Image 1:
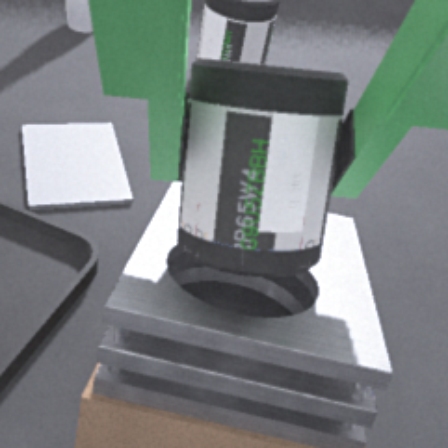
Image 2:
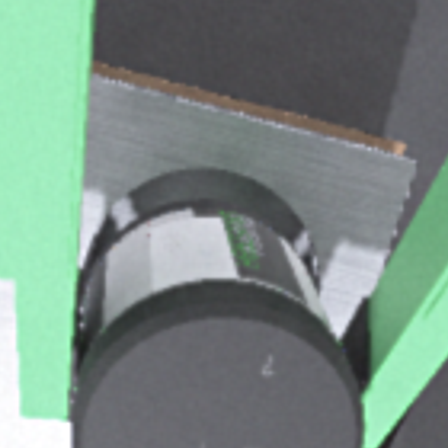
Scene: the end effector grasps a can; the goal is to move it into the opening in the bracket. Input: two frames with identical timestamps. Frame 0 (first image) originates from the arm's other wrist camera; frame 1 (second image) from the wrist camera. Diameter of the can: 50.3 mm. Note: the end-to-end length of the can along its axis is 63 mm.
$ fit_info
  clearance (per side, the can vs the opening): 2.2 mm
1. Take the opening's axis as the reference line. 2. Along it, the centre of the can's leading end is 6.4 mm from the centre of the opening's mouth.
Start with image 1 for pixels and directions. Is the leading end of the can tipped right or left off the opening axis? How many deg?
Right, 7 degrees

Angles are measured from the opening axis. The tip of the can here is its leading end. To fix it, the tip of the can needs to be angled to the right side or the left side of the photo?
It needs to be angled to the left side.

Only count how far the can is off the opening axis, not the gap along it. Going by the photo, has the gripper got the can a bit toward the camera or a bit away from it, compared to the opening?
A bit away from the camera, 2.6 mm.

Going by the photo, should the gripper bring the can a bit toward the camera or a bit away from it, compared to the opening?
A bit toward the camera, 2.6 mm.

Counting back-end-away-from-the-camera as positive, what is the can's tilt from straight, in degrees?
8 degrees

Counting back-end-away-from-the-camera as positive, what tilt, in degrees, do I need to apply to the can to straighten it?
-8 degrees
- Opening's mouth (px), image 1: [243, 271]
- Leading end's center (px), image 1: [247, 252]
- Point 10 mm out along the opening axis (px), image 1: [249, 246]
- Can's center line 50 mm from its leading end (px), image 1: [265, 107]
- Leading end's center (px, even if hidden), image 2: [196, 309]
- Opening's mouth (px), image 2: [199, 292]
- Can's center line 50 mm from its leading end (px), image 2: [212, 411]
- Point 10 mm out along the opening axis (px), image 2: [199, 301]
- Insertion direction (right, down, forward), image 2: [0.07, -0.36, 0.93]
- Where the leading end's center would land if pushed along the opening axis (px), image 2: [196, 303]
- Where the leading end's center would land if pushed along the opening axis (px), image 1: [243, 268]

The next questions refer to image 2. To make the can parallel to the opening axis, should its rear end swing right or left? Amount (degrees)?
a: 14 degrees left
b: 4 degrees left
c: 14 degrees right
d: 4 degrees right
b

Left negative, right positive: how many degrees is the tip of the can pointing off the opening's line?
-4°

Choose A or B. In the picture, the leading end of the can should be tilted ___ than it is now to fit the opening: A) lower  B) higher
A

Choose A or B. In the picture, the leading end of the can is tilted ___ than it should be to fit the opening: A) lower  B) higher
B
